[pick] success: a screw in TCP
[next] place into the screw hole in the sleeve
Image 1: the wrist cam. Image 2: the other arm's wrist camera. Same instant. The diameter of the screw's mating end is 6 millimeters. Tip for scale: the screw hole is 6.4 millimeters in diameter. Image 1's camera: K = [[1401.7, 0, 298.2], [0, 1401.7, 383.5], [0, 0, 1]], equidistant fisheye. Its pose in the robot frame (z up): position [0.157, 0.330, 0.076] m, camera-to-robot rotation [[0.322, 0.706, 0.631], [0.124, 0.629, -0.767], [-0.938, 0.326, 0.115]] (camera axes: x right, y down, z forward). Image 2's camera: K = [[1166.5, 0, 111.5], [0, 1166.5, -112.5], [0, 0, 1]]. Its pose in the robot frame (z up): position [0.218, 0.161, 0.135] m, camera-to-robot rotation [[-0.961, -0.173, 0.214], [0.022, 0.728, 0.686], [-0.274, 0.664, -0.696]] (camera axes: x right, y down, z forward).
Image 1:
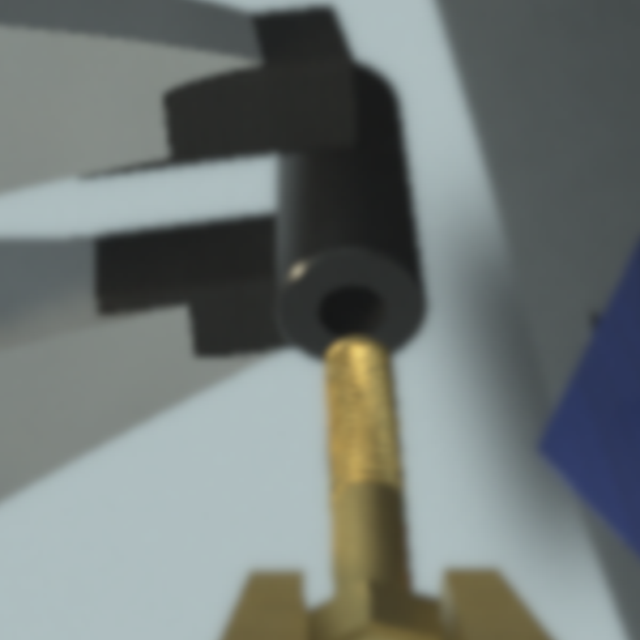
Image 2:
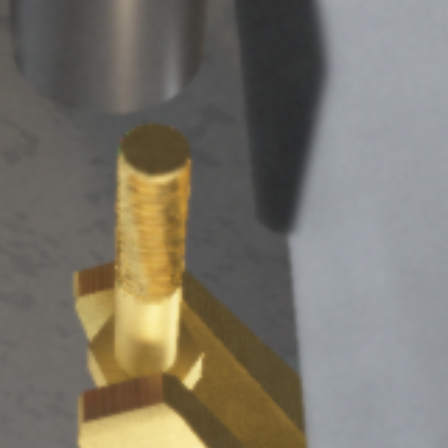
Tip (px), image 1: (359,363)
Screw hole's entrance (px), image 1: (352,312)
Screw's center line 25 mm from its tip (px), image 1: (373,594)
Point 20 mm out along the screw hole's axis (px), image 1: (361,467)
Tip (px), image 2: (154,149)
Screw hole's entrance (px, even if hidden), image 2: (108,45)
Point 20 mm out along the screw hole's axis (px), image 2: (105,218)
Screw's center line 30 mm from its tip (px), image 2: (144,361)
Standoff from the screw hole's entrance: 11.6 mm
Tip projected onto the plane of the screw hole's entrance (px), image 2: (160,43)
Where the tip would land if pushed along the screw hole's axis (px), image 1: (354,278)
